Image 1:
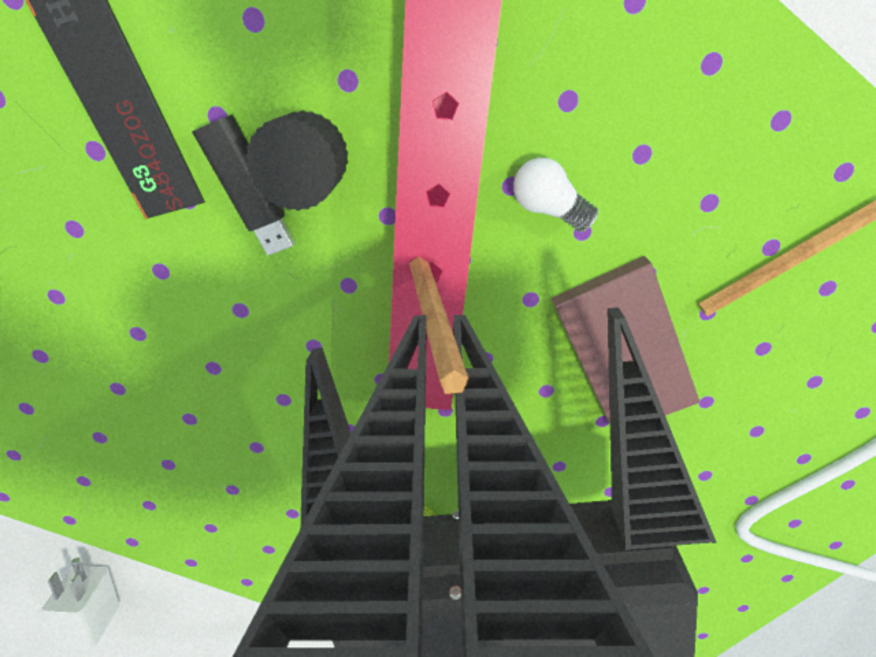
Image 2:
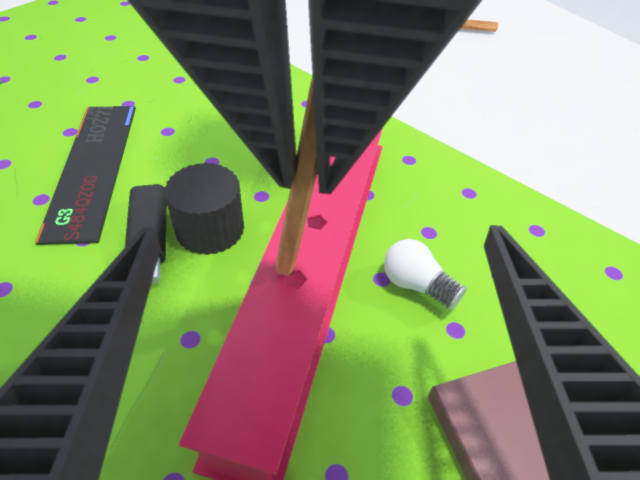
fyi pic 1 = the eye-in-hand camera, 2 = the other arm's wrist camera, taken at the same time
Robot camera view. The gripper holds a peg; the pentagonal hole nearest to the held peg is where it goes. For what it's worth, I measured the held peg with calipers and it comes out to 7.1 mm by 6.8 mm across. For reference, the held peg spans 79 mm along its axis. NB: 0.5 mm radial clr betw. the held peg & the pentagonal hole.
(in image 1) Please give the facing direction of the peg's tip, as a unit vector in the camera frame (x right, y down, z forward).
[-0.14, -0.48, 0.87]
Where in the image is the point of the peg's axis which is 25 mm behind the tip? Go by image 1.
(426,292)
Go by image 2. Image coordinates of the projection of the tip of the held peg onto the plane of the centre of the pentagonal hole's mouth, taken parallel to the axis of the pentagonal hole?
(284,269)
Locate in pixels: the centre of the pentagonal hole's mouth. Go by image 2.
(295,278)
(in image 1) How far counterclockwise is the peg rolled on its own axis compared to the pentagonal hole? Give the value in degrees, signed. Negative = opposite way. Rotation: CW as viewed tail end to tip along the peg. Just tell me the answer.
5
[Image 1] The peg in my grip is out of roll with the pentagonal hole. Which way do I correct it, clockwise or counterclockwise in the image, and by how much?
Clockwise, by 5°.
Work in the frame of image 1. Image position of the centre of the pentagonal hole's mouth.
(431,273)
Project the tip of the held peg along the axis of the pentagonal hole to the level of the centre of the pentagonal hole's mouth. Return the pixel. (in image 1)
(418,264)
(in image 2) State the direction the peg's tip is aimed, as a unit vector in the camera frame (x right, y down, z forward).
[-0.18, 0.62, 0.77]
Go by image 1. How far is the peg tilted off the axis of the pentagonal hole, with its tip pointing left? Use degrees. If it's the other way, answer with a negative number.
8
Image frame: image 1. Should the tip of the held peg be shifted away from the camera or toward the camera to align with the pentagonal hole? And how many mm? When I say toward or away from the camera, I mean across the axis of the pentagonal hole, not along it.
3.2 mm away
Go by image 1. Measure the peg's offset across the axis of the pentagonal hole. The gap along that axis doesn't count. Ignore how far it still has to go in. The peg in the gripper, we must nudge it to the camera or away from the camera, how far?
Away from the camera, 3.2 mm.
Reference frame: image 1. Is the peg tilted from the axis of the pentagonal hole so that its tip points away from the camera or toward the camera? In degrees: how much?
0°
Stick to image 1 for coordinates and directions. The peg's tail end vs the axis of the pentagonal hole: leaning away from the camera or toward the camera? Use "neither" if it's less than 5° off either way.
neither
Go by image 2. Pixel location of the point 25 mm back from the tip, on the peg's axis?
(293,224)
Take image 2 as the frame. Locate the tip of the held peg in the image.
(284,268)
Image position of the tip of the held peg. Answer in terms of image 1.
(418,265)
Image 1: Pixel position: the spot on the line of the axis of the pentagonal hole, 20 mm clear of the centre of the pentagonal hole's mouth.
(430,294)
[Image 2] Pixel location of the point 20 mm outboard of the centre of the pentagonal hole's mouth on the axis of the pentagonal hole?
(295,243)
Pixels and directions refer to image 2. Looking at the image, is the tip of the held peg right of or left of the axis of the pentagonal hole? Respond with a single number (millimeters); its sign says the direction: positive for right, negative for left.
-3.8
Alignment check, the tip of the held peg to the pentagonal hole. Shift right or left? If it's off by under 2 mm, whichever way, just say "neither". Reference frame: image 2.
Right
